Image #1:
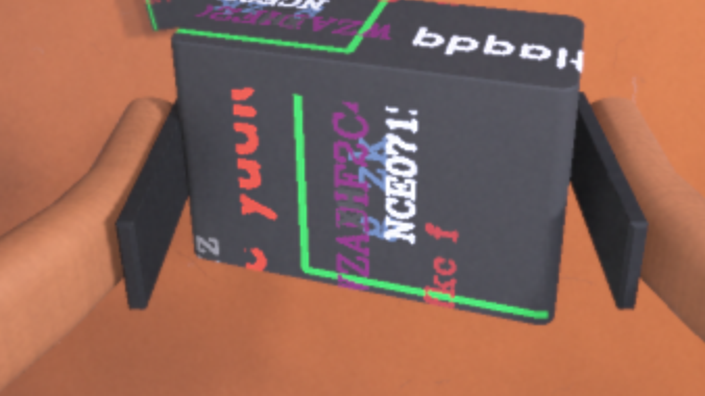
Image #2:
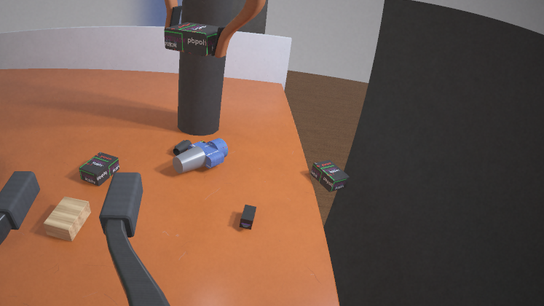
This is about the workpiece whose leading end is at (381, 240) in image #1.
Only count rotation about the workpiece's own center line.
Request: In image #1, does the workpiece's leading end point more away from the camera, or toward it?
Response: Away
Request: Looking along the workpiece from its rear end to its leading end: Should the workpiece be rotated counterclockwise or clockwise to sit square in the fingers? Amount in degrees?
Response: Counterclockwise, 15°
